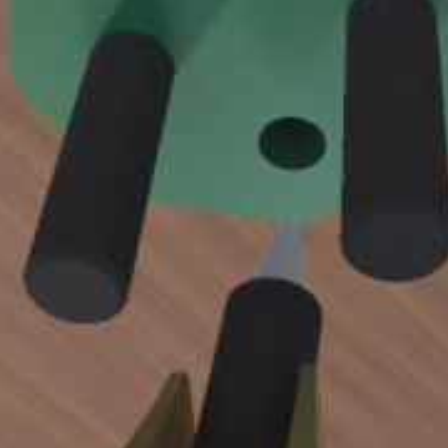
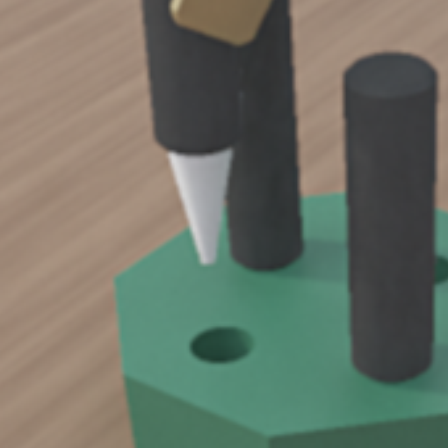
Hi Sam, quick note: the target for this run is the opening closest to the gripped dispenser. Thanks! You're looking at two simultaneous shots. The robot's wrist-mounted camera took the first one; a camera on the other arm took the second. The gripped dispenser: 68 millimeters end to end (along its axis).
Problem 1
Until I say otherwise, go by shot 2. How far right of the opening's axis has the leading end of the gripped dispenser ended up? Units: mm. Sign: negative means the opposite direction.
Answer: -1
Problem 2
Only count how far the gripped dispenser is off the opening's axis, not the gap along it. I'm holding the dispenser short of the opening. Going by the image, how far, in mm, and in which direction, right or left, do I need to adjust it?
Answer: 1 mm, right
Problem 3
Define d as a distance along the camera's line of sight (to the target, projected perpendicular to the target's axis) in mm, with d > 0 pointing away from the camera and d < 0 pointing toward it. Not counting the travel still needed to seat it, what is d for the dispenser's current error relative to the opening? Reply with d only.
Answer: -1
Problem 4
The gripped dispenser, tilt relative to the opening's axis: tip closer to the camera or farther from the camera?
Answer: closer
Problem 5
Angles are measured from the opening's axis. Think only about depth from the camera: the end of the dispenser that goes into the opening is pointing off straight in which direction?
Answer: Toward the camera
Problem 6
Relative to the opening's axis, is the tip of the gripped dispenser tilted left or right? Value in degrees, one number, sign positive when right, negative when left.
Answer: -1
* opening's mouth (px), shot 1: (292, 144)
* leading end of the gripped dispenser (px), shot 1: (291, 218)
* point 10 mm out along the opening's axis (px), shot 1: (288, 185)
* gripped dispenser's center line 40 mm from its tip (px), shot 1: (253, 422)
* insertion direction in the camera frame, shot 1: [0.00, -0.50, 0.87]
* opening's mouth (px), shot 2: (222, 344)
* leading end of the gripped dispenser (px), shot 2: (208, 261)
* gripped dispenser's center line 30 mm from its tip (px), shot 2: (193, 68)
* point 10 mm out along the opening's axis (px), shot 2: (216, 291)
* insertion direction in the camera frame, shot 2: [0.04, 0.75, 0.66]
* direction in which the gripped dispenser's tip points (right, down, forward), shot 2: [0.02, 0.80, 0.60]
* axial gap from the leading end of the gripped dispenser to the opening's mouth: 16 mm
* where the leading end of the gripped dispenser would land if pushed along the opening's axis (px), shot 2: (217, 348)
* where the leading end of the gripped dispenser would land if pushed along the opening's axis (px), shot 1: (296, 149)
